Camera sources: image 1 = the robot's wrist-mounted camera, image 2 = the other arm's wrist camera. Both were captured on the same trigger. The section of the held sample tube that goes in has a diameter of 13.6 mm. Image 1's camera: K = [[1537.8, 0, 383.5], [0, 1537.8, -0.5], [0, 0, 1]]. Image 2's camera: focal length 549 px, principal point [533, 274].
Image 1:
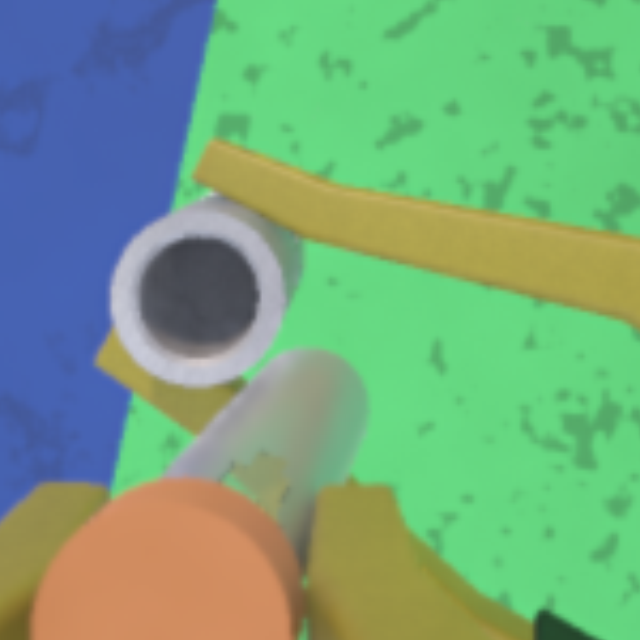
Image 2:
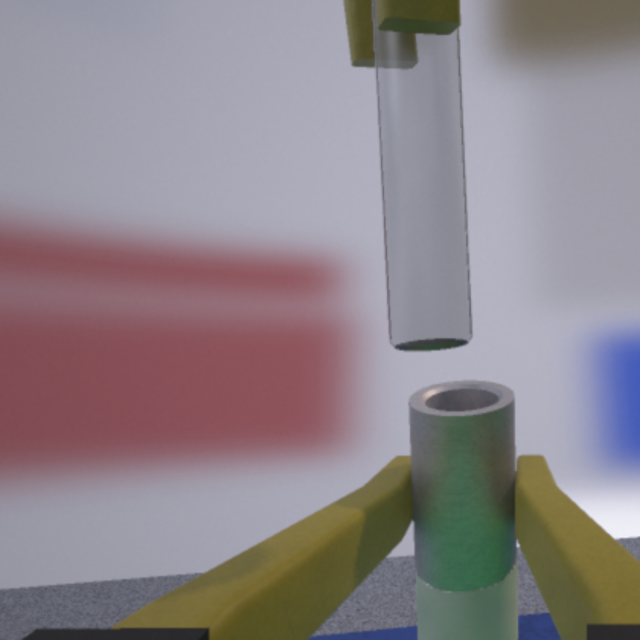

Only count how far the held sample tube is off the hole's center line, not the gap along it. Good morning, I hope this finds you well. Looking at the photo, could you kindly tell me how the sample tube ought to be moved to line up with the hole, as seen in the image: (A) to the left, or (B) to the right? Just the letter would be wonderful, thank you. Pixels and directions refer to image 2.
B
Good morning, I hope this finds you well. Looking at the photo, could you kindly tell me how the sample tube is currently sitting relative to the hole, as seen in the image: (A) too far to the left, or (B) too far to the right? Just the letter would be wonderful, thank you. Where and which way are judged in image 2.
A
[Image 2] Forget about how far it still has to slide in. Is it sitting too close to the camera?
Yes
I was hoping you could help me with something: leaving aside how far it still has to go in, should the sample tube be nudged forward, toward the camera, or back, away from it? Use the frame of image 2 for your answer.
back
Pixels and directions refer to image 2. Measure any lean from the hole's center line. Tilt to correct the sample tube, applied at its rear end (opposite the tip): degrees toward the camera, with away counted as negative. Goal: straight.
4.3°
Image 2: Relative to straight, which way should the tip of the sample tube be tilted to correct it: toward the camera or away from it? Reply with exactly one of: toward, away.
away
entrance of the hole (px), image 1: [197, 297]
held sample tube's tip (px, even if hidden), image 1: [309, 408]
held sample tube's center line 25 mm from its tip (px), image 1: [277, 457]
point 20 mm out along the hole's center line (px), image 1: [175, 321]
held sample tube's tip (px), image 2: [431, 344]
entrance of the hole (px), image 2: [462, 396]
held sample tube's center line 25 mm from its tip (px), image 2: [424, 192]
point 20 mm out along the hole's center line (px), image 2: [459, 297]
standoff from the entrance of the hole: 15 mm
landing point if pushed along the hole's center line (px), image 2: [434, 431]
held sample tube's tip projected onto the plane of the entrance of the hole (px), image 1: [315, 383]
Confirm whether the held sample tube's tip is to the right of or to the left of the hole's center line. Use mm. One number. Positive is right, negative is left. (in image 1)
14
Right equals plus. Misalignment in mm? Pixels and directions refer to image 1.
14 mm
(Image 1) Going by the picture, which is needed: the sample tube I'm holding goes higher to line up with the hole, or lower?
higher
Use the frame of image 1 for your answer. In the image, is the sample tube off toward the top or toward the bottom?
Bottom
